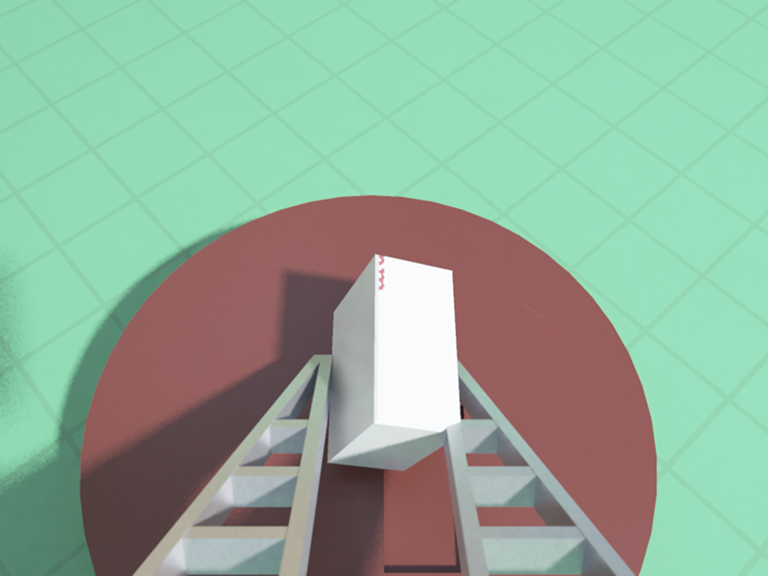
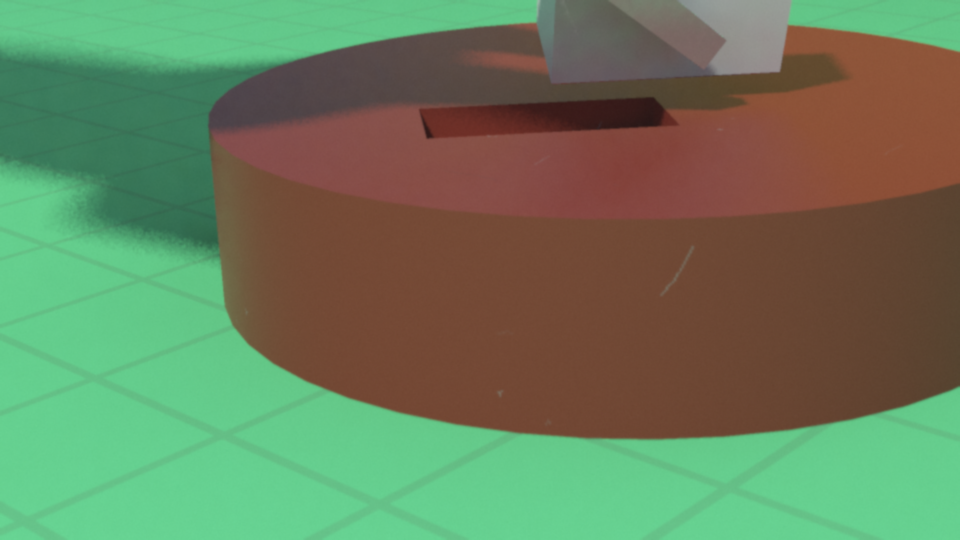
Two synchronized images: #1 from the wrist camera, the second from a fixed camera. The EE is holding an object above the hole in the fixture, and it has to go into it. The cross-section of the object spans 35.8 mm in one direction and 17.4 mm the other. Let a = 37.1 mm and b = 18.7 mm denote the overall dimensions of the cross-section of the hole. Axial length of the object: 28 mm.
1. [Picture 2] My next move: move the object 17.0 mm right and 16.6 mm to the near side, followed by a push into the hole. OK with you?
No. That move goes the wrong way. Swing the object's tail end 4 degrees left and 22 degrees to the far side, pivoting on its bottom. Move the object 17.0 mm left and 16.6 mm to the near side. Then slide it straight in.
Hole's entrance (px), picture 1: [426, 483]
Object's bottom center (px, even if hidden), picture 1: [366, 389]
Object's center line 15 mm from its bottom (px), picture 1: [391, 364]
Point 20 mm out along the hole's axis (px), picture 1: [431, 457]
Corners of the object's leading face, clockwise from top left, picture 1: [335, 315], [398, 327], [400, 468], [329, 461]
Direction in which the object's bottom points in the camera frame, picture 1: [-0.37, 0.46, 0.80]
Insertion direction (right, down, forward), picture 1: [0.00, 0.50, 0.86]
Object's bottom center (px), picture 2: [655, 49]
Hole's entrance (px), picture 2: [545, 116]
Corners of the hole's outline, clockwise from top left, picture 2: [418, 108], [653, 96], [680, 125], [426, 138]
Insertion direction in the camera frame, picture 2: [0.03, 0.94, 0.34]
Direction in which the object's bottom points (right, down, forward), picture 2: [-0.01, 0.75, 0.66]
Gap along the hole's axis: 6.7 mm
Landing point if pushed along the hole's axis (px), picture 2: [654, 90]
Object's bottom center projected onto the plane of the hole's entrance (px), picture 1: [367, 399]
